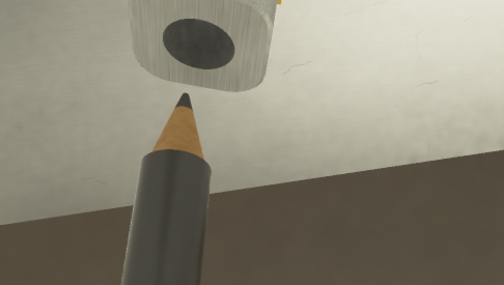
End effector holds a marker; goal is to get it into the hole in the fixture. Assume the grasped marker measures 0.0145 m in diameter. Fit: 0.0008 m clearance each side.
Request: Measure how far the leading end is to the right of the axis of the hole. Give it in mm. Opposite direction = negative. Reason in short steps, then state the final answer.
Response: Leading end at (185, 94), hole at (198, 45)
Gap along the axis ≈ 11.0 mm
Pushed straight in, it lands at (194, 56)
Its miss has a component of 2.2 px left
Scale that way ≈ 4.56 px/mm
Offset = 2.2 / 4.56 = 0.5 mm
Final answer: -0.5

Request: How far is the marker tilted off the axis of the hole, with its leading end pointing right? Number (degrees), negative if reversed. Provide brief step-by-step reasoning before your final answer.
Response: Leading end at (185, 94)
30 mm back along its center line: (170, 214)
If it were straight, that would be at (159, 213)
The difference has a component of 11.0 px right
At about 5.17 px/mm, that's 11.0 / 5.17 = 2.1 mm
Its back end leans asin(2.1 / 30) = 4° that way, so its leading end points left
Final answer: -4

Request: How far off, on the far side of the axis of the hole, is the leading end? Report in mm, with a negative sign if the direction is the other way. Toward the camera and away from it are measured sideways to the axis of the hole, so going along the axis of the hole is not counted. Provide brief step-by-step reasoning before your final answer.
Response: Leading end at (185, 94), hole at (198, 45)
Gap along the axis ≈ 11.0 mm
Pushed straight in, it lands at (194, 56)
Its miss has a component of 12.5 px to the far side
Scale that way ≈ 2.93 px/mm
Offset = 12.5 / 2.93 = 4.3 mm
Final answer: +4.3

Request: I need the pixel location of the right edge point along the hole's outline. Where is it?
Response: (234, 54)

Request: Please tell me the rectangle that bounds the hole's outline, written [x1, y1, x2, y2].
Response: [162, 18, 234, 69]

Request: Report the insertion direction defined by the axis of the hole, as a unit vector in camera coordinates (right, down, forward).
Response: [0.07, -0.88, 0.48]

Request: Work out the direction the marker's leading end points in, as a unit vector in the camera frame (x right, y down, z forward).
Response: [0.00, -0.88, 0.48]

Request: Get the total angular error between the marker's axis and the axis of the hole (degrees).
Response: 4
